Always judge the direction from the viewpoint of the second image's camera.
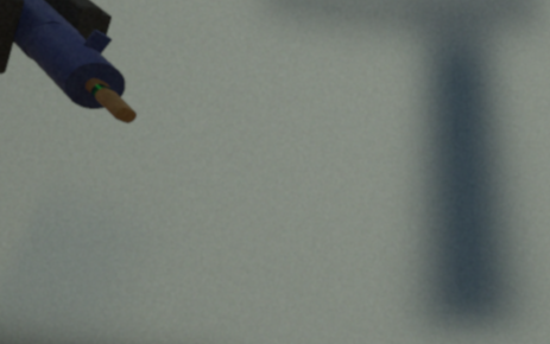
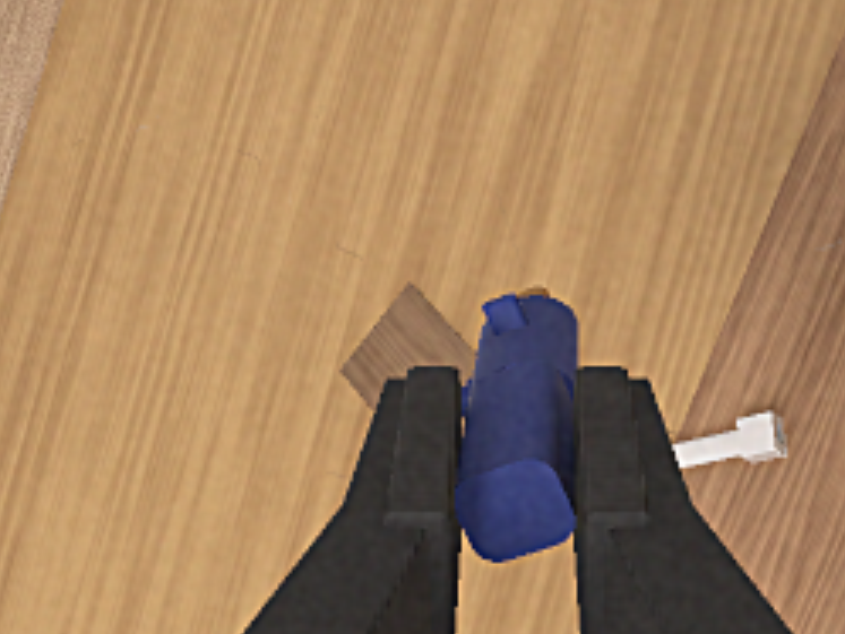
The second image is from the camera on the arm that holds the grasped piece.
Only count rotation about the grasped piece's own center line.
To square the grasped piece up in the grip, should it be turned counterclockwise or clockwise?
Clockwise

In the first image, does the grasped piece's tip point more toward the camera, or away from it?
Toward

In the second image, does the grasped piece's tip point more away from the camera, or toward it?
Away

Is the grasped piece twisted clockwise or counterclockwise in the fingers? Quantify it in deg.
21.9 degrees counterclockwise
